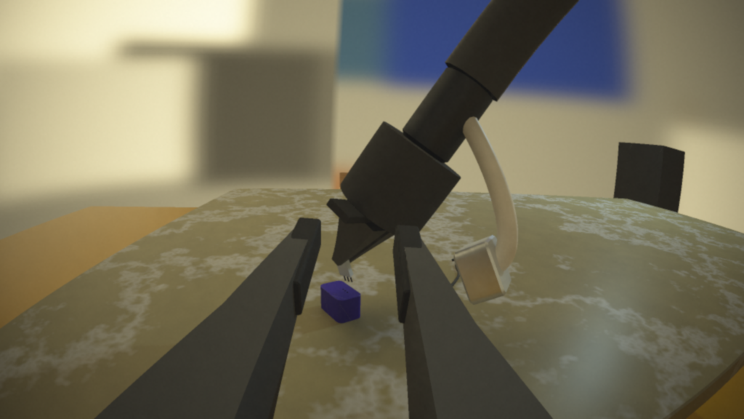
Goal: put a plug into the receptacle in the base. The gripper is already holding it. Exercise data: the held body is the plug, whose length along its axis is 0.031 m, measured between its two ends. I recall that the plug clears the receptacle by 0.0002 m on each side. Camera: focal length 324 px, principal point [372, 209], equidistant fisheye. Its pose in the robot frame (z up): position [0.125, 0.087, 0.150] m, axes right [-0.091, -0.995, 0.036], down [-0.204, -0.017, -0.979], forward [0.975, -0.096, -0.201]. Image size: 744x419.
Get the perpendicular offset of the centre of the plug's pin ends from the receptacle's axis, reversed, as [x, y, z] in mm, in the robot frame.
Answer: [-2.1, 3.2, 0.0]
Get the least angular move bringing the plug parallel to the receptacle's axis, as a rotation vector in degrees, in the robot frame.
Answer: [15, 15, 0]
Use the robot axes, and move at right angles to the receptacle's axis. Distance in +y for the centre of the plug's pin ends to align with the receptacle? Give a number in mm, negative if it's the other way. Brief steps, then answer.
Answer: Move right ≈ -3.1 mm, along [-0.02, -1.00, 0.00]
Move away from the camera ≈ -2.1 mm, along [1.00, -0.02, 0.00]
y: -3.1 × -1.0 + -2.1 × -0.02 = 3.1 mm
=> +3.1
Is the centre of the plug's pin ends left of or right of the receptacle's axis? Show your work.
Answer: Tip at [348, 281], receptacle at [345, 290]
Gap along the axis ≈ 8.4 mm
Pushed straight in, it lands at [348, 289]
Its miss has a component of 3.5 px right
Scale that way ≈ 1.13 px/mm
Offset = 3.5 / 1.13 = 3.1 mm
=> Right
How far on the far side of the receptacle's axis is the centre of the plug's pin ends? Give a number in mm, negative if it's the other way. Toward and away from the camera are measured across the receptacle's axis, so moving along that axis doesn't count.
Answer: +2.1
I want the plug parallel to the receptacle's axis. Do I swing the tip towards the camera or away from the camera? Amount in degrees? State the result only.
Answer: Towards, 15°
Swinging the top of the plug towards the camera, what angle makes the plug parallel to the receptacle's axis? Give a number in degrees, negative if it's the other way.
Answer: -15
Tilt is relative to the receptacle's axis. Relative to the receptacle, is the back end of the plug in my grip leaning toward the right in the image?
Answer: No
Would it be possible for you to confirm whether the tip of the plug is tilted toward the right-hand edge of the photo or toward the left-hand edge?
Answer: It is tilted toward the right-hand edge.
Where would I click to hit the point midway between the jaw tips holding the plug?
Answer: [340, 261]
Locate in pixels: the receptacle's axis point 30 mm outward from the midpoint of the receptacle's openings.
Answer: [345, 259]
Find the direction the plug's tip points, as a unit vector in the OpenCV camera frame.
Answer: [0.20, 0.87, 0.45]
